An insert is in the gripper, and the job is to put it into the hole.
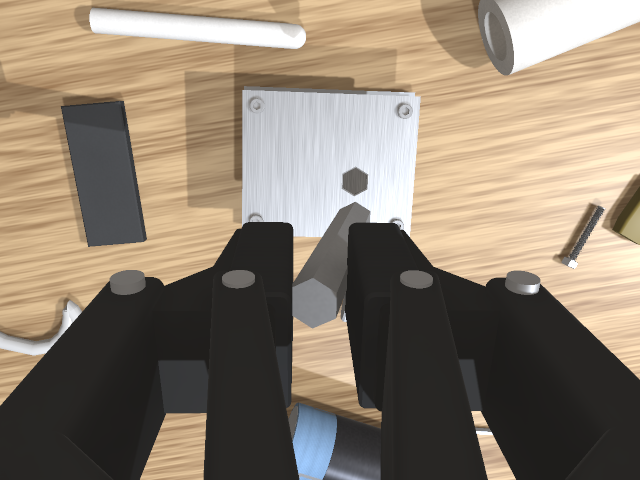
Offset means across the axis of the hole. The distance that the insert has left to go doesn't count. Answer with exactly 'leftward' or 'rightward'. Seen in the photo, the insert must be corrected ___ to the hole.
rightward
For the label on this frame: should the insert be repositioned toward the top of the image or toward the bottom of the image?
Top
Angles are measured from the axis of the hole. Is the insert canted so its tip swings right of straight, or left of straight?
Right
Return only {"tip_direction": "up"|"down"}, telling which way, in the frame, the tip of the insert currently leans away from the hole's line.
{"tip_direction": "up"}
